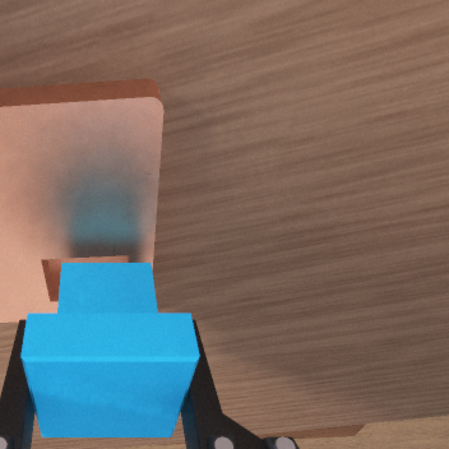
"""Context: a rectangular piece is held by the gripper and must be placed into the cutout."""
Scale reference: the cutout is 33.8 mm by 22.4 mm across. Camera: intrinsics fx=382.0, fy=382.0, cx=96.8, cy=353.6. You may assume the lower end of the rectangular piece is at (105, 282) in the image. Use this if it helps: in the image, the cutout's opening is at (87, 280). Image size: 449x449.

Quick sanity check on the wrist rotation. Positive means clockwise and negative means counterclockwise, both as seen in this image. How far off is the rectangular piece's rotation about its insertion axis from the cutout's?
3.4°

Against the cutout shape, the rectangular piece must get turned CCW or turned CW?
CCW

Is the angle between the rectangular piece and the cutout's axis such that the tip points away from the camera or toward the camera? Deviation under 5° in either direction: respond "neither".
neither

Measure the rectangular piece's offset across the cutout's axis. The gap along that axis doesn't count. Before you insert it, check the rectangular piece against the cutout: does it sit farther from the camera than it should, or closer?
Closer

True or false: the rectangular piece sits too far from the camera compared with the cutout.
False

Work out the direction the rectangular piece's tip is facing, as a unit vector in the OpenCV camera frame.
[0.00, -0.79, 0.61]

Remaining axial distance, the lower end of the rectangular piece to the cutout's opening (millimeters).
6 mm

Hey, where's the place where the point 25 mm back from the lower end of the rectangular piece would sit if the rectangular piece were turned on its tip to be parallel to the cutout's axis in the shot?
(106, 331)

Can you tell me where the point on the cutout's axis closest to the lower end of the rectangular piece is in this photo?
(87, 290)

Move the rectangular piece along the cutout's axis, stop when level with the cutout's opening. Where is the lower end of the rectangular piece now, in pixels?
(105, 272)
